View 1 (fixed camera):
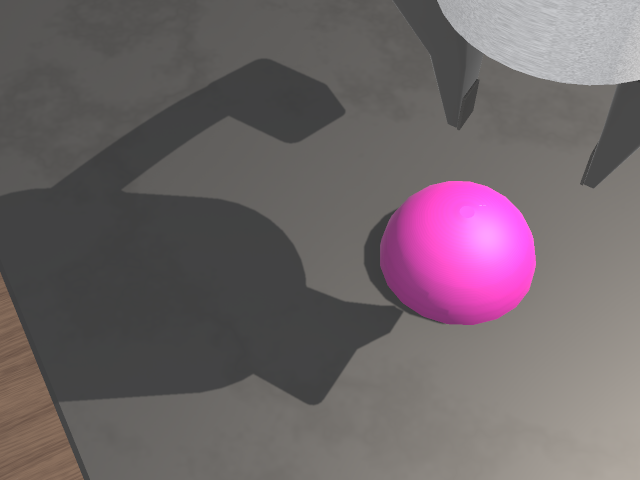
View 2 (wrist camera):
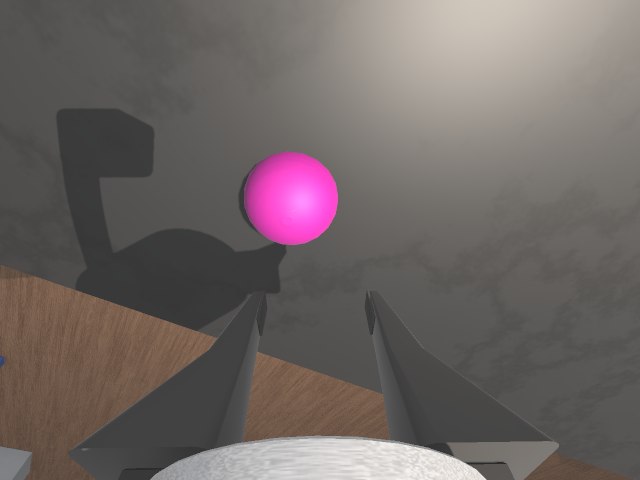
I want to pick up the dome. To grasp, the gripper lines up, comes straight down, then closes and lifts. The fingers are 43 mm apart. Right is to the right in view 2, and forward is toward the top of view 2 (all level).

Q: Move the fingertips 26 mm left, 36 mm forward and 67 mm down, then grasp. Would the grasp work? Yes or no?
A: No
